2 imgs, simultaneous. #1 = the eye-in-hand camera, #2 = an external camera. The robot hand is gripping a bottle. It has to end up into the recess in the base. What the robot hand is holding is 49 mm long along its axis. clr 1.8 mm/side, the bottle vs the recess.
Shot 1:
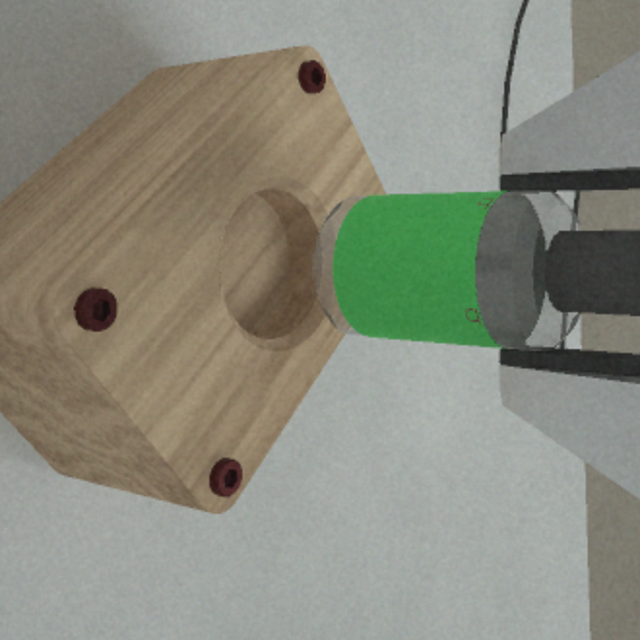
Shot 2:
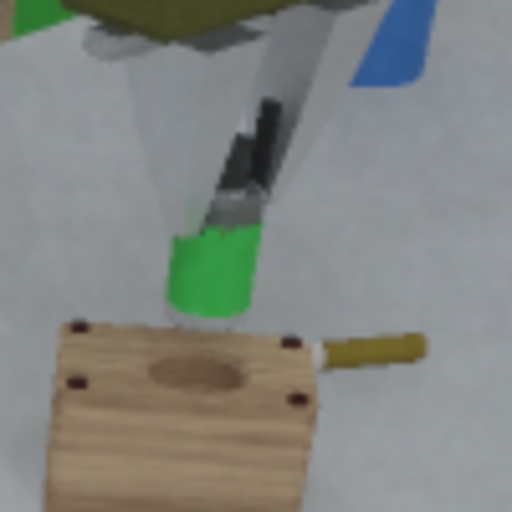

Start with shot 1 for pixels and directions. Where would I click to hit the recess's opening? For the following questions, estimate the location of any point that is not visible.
[283, 264]
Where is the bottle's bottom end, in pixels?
[349, 265]
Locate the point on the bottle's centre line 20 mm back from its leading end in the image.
[455, 268]
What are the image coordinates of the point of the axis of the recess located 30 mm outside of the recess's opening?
[430, 267]
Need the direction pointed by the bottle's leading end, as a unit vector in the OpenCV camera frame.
[-0.83, 0.00, 0.56]
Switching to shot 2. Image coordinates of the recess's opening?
[196, 369]
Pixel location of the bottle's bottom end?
[204, 319]
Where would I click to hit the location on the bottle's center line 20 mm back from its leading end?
[215, 248]
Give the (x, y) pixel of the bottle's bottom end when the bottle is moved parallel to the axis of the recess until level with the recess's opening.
[197, 369]
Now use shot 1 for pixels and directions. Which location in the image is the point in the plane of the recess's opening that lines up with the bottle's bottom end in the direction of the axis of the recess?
[283, 263]
